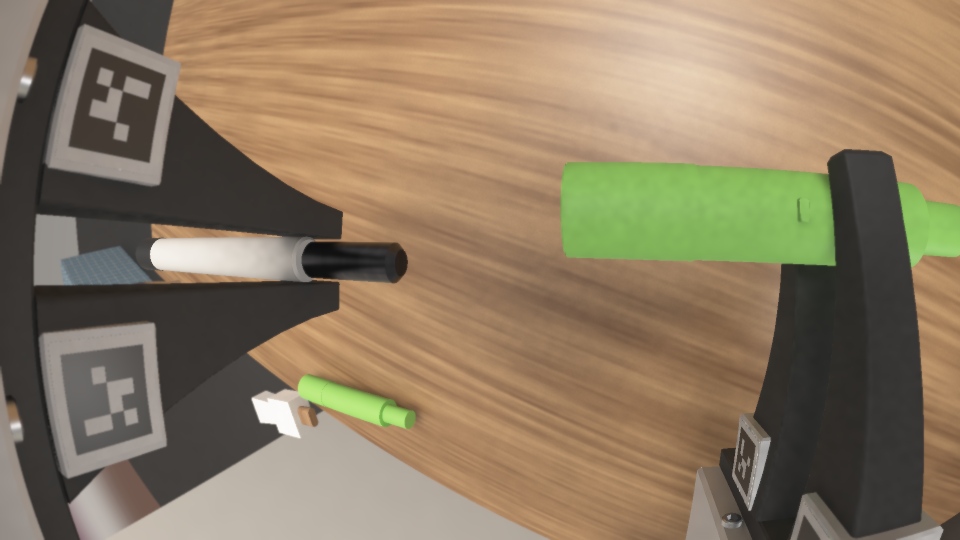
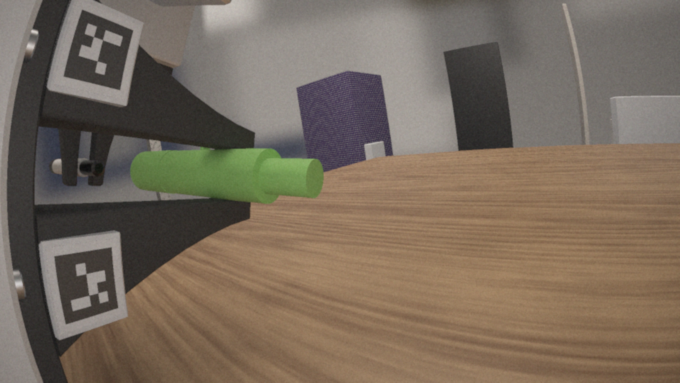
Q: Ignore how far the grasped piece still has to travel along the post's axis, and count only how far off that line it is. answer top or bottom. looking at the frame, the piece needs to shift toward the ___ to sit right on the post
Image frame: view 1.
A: bottom
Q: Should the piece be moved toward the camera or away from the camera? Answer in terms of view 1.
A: toward the camera
